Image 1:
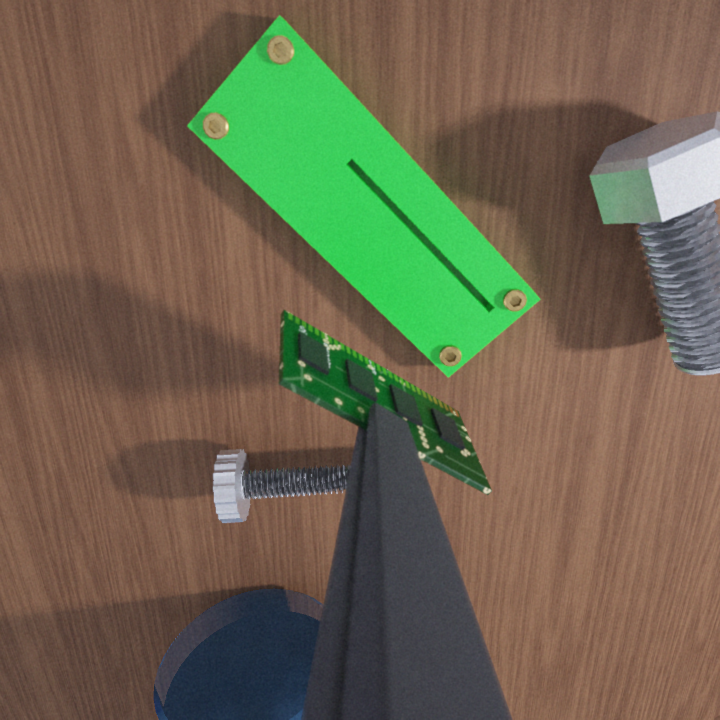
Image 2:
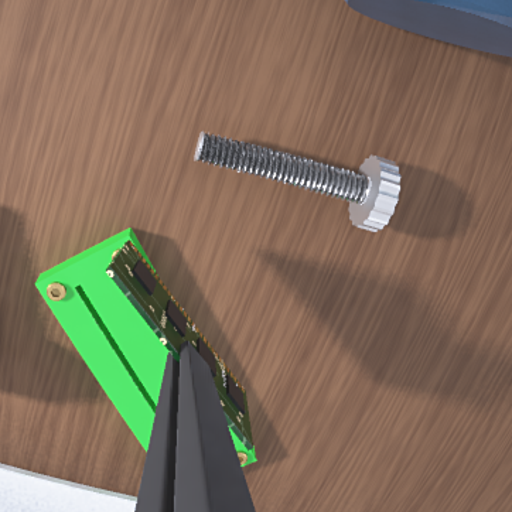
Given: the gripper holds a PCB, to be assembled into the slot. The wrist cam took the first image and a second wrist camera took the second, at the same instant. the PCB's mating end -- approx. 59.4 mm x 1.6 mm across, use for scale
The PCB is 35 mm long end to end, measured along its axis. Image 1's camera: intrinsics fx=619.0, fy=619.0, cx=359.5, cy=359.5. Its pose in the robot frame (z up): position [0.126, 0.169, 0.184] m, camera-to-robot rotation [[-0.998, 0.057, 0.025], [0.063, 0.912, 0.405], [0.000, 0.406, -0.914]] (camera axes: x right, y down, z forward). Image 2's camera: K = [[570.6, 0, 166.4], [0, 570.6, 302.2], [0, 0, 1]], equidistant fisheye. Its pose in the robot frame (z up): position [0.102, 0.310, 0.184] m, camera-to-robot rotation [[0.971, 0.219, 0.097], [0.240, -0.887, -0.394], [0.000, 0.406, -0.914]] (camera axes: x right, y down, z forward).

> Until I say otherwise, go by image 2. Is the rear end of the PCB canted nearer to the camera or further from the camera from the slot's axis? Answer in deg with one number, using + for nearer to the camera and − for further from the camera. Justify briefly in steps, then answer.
Leading end at (187,319)
10 mm back along its center line: (186,330)
If it were straight, that would be at (189,334)
The difference has a component of 3.7 px nearer to the camera
At about 3.15 px/mm, that's 3.7 / 3.15 = 1.2 mm
Its rear end leans asin(1.2 / 10) = 7° that way, so its leading end points further from the camera
=> 7

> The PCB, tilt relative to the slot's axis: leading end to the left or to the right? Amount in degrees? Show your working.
Leading end at (187,319)
10 mm back along its center line: (186,330)
If it were straight, that would be at (189,334)
The difference has a component of 2.6 px to the left
At about 3.52 px/mm, that's 2.6 / 3.52 = 0.7 mm
Its rear end leans asin(0.7 / 10) = 4° that way, so its leading end points to the right
=> 4° right

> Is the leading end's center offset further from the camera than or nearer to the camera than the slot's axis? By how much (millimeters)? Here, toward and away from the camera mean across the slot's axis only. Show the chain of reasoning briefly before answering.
Image 2: leading end at (187,319), slot at (121,356)
Image 1: leading end at (374,365), slot at (423,239)
Let g be the gap along the axis, d the offset away from image 2's camera, and s the offset to the right in image 2
s ≈ 20.9 mm
In image 2 it looks -13.9 mm out along the axis: 0.5 g + 0.86 d - 0.09 s = -13.9
In image 1 it looks 25.8 mm out along the axis: 0.24 g - 0.95 d - 0.17 s = 25.8
Solving: g = 20.3 mm, d = -25.8 mm
=> 25.8 mm nearer

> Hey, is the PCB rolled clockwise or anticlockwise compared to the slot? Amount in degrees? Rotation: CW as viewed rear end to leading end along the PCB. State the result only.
10° anticlockwise

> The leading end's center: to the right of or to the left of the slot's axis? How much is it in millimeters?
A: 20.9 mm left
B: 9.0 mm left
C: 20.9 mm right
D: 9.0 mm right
C

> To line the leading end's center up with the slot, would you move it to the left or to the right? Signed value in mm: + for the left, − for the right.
20.9
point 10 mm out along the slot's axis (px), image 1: (427,248)
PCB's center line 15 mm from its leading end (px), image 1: (382,394)
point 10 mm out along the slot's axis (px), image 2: (119,371)
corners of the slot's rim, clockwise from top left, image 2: (75,288), (80,286), (163,416), (157,418)
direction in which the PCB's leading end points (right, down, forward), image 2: [0.07, -0.29, 0.95]
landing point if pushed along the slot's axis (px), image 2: (185,292)
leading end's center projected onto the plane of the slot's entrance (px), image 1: (373,337)
